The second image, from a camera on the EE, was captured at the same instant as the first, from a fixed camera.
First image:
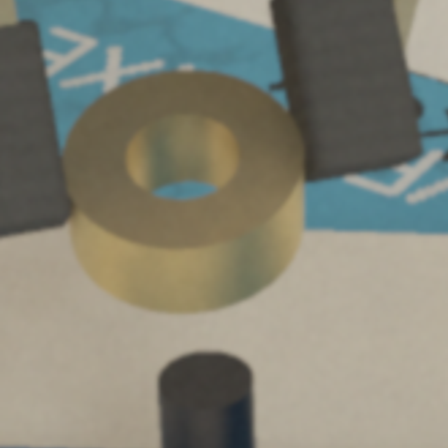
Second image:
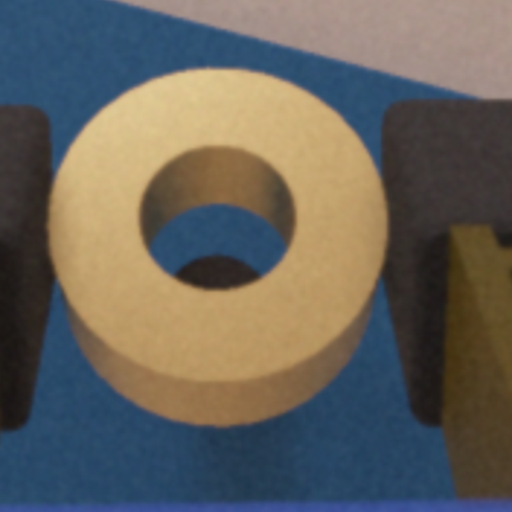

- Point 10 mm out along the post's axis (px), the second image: [209, 303]
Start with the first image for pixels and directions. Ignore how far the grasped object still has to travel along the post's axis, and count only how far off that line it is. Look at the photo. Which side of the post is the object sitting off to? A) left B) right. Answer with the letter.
A
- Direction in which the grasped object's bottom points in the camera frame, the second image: [0.02, 0.54, 0.84]
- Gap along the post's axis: 21.1 mm
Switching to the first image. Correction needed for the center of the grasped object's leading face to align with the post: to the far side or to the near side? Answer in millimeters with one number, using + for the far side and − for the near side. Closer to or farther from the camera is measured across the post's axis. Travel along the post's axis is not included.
1.6
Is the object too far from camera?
No
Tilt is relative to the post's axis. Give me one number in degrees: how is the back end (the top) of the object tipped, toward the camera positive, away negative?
+16.2°
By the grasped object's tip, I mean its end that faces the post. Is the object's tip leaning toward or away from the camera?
It's leaning away from the camera.
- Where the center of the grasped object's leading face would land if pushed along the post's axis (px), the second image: [231, 297]
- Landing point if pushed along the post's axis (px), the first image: [195, 389]
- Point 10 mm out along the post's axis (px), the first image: [202, 303]
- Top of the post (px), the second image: [216, 313]
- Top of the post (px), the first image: [205, 379]
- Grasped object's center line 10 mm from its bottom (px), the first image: [183, 157]
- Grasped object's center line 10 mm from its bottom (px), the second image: [217, 217]
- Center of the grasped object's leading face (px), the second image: [218, 271]
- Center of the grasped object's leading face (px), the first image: [187, 223]
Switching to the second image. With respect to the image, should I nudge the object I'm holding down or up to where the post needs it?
down
